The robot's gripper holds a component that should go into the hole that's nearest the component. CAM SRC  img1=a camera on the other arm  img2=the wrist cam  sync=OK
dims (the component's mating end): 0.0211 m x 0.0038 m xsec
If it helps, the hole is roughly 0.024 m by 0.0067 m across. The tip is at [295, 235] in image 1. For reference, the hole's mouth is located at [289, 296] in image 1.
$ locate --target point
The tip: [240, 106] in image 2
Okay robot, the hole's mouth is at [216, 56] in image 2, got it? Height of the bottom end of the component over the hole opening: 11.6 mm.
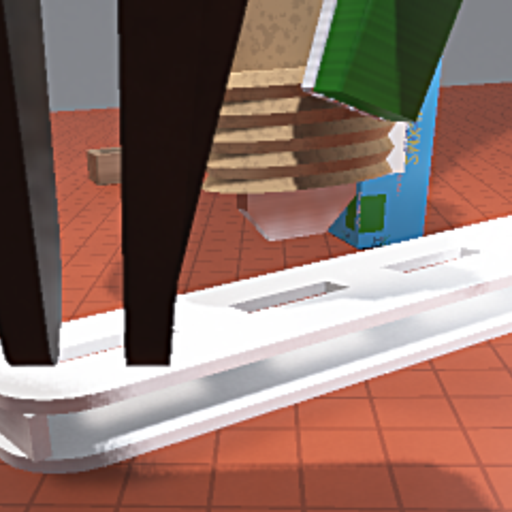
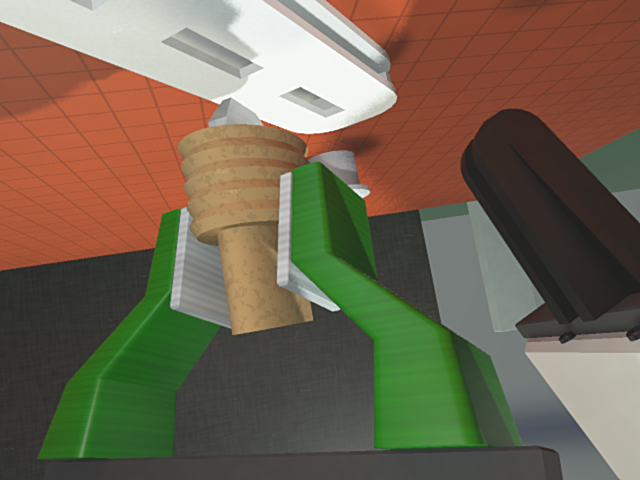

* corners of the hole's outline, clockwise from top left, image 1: [226, 305], [325, 280], [350, 287], [249, 313]
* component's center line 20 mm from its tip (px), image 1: [299, 109]
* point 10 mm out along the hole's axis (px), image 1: [291, 241]
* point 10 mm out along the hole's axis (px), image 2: [224, 102]
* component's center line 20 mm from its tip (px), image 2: [255, 203]
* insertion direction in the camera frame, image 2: [-0.17, -0.98, 0.12]
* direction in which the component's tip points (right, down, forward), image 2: [-0.17, -0.98, 0.12]
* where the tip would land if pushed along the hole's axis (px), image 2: [231, 53]
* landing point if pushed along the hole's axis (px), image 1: [293, 300]
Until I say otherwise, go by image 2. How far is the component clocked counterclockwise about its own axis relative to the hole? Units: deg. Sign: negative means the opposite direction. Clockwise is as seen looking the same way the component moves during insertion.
-10.8
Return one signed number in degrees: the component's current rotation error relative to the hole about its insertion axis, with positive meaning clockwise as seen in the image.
10.8
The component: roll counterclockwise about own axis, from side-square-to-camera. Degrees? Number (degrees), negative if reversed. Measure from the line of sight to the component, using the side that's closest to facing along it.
24.7
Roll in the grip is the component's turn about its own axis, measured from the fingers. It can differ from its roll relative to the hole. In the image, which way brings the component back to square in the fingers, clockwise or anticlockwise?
anticlockwise
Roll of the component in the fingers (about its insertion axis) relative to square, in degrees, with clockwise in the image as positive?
10.8°
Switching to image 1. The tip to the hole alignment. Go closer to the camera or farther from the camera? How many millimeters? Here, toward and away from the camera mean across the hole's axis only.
3 mm farther
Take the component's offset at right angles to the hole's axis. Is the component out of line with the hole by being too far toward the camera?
Yes
